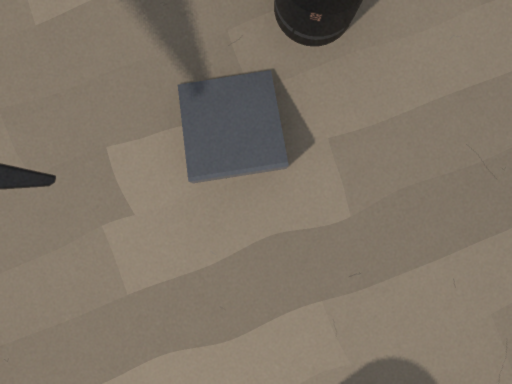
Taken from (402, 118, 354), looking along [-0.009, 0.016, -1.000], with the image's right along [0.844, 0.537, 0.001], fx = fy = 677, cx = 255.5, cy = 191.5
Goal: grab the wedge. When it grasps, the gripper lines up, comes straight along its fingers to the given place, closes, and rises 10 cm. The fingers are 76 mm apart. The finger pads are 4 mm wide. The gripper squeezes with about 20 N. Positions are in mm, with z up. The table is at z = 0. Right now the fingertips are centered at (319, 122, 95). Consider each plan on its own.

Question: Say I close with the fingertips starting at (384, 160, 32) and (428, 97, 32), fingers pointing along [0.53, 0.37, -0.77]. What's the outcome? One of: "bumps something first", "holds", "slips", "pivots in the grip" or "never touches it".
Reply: never touches it

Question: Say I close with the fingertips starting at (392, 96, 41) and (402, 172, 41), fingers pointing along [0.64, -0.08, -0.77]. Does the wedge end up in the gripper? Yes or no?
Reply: No
